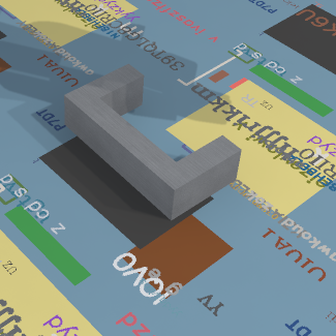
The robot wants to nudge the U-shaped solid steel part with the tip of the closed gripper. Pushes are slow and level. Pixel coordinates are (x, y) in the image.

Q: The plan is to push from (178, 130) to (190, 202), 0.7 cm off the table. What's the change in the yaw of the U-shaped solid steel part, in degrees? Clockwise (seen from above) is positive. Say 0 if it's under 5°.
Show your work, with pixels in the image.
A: In the image, it goes mostly down.
The center of mass is at (139, 141). Projected to the push's height, it's at (138, 148).
The push's line passes right of the center of mass.
Pushing down, right of the center of mass, turns it clockwise.
Answer: 23
